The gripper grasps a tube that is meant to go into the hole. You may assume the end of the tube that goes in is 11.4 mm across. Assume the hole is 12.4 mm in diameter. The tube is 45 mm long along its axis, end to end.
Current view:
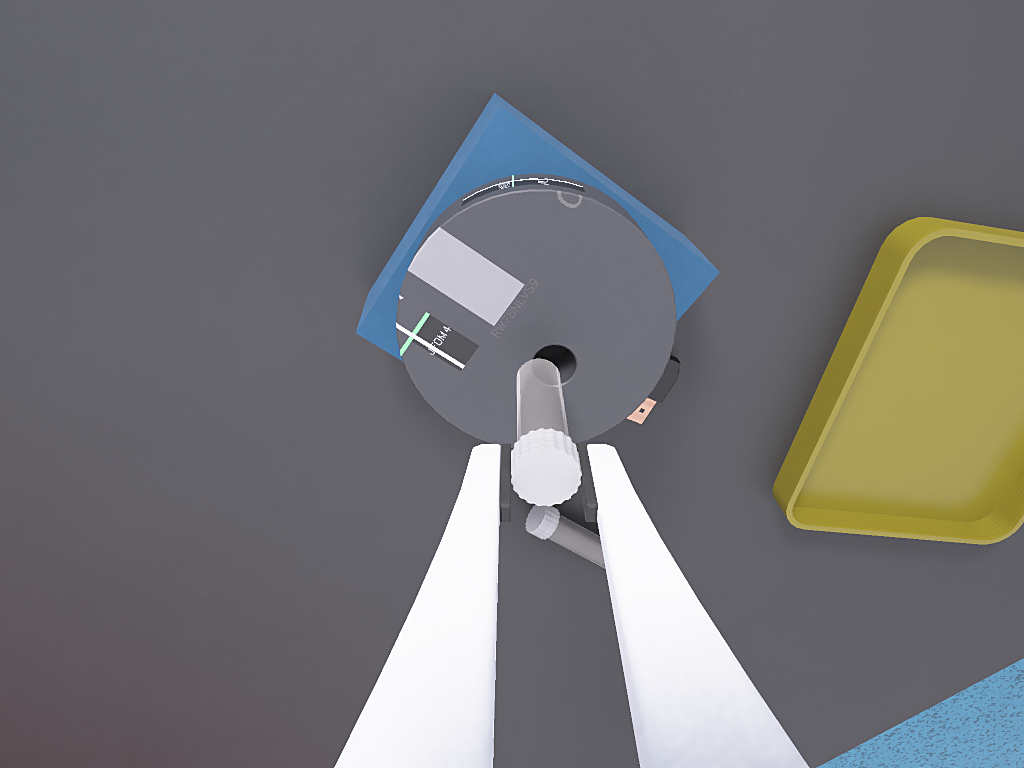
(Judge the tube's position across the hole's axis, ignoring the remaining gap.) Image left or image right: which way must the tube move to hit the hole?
Image right

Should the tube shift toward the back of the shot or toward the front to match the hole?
Toward the back

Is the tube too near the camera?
Yes
